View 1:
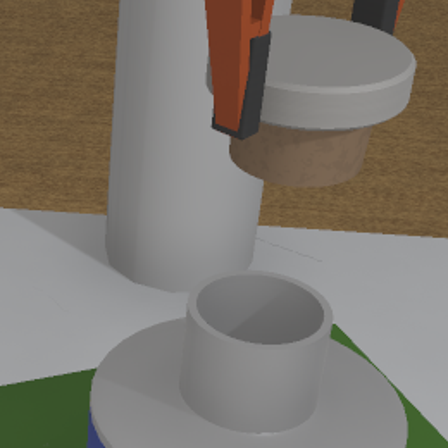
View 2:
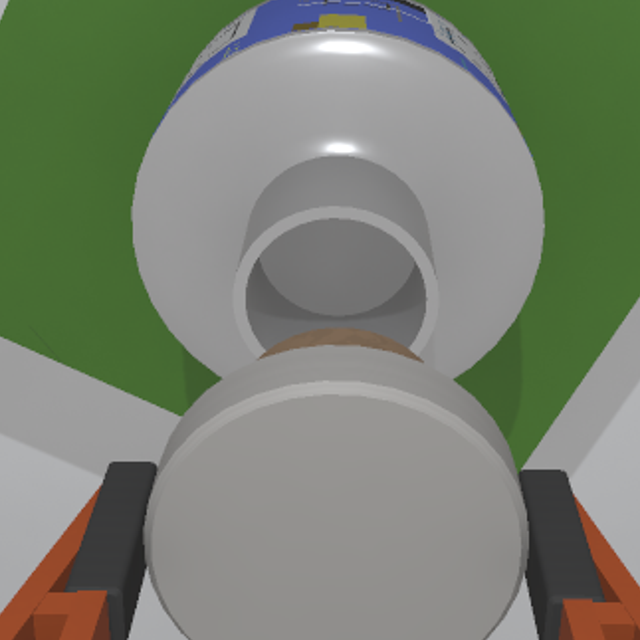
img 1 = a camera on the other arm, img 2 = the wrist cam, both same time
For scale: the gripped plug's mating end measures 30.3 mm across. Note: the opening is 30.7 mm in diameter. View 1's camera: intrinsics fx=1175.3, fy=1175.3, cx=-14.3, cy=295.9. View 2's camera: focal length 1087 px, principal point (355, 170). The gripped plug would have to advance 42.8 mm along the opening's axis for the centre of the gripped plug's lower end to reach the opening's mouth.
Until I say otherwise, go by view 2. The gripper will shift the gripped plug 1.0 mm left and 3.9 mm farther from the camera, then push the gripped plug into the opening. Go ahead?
Yes. It's already straight, so go ahead.
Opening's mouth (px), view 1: (259, 308)
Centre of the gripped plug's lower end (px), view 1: (294, 156)
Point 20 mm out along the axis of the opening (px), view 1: (270, 237)
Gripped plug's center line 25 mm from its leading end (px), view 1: (311, 49)
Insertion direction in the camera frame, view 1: [0.01, 0.83, 0.55]
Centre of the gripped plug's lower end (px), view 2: (339, 424)
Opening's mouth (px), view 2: (335, 302)
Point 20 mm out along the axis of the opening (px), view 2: (333, 362)
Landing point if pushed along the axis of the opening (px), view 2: (342, 281)
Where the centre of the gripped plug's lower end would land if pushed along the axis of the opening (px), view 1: (270, 316)
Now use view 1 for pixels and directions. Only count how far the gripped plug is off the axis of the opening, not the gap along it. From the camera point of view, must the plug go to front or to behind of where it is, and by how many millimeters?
To behind, 2.9 mm
